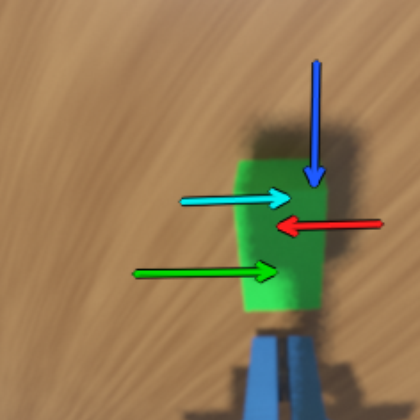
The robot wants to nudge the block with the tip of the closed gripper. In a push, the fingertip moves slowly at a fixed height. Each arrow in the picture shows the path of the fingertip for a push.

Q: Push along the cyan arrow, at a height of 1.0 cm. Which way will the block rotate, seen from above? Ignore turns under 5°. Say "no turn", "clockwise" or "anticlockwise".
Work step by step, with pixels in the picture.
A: The push goes from (183, 201) to (286, 198).
In the picture, it goes mostly right.
The center of mass is at (280, 237).
The push's line passes above the center of mass.
Pushing right, above the center of mass, turns it clockwise.
Answer: clockwise
